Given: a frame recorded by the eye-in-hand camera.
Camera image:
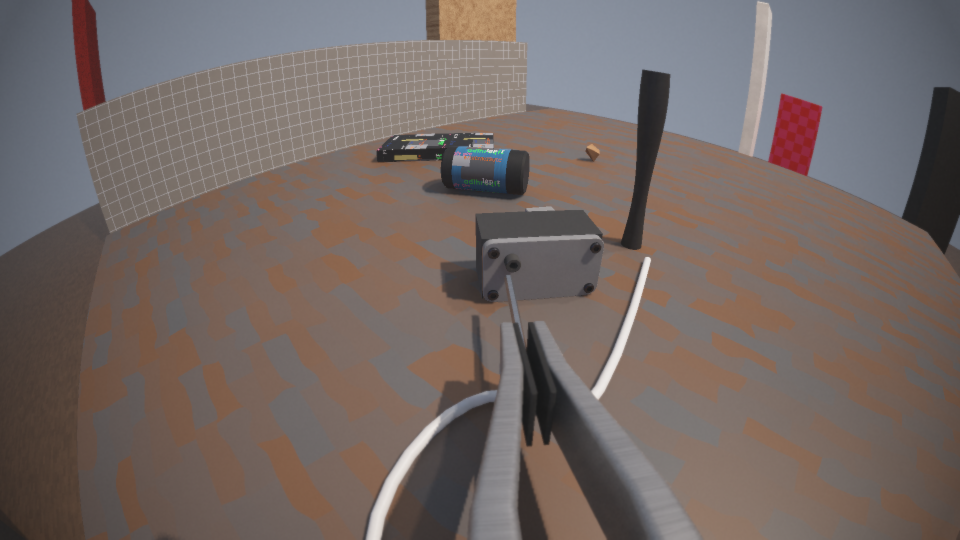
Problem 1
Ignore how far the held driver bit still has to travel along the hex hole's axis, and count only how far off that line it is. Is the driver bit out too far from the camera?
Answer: No
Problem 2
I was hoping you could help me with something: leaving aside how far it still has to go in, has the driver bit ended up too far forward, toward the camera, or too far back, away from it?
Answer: forward
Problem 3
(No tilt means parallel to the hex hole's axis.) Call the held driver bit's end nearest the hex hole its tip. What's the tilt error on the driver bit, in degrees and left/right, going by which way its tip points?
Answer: 3° right
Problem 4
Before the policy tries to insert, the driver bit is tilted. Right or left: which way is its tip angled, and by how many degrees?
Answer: Right, 3 degrees
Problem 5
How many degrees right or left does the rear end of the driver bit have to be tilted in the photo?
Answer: 3° right.
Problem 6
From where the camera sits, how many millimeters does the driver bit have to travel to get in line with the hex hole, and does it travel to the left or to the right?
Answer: 4.4 mm, to the right
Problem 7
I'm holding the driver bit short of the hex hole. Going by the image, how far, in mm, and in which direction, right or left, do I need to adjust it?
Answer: 4.4 mm, right
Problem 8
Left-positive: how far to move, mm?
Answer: -4.4 mm
